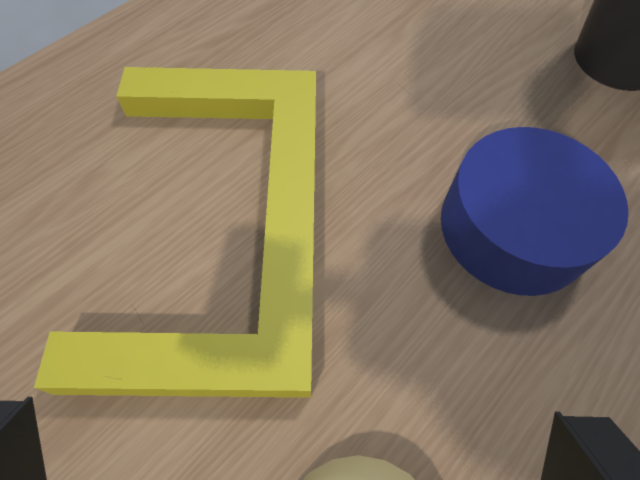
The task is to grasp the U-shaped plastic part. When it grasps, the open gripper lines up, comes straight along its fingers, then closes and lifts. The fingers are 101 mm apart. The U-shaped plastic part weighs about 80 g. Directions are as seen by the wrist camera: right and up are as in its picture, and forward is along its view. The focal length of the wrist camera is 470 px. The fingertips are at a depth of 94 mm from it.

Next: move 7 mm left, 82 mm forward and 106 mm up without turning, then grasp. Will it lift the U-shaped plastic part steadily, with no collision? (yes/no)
no

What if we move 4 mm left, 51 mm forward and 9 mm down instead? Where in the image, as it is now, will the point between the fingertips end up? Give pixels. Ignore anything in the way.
(291, 406)

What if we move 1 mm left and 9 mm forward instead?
(292, 429)

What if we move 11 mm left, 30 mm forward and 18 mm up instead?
(257, 328)

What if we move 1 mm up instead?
(293, 443)

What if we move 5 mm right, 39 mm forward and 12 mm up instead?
(320, 346)

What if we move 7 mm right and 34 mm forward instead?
(327, 394)

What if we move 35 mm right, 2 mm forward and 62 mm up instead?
(465, 139)
